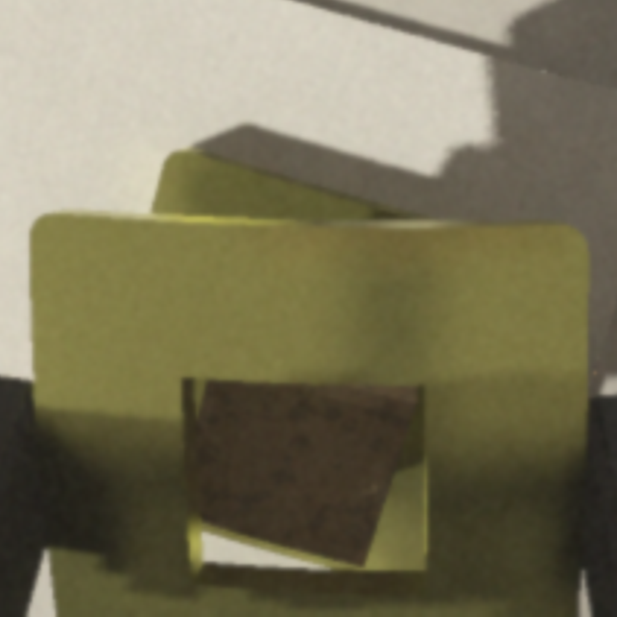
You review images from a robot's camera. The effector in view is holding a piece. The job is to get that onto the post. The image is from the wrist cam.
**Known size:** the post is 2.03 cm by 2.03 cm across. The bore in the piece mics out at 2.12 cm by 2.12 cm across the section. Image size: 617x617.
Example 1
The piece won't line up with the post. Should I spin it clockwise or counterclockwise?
Spin it 15.7° clockwise.
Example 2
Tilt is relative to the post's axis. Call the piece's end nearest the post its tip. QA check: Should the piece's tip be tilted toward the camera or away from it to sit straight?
The tip should be tilted 3.9° toward the camera.
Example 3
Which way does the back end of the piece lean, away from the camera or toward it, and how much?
Toward the camera, 3.9 degrees.
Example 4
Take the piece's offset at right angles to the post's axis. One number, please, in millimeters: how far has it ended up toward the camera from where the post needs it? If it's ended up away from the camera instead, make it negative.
+2 mm
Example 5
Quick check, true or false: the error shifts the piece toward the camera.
True
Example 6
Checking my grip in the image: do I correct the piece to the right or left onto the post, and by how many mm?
Left, 2 mm
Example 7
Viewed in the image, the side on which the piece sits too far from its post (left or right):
Right
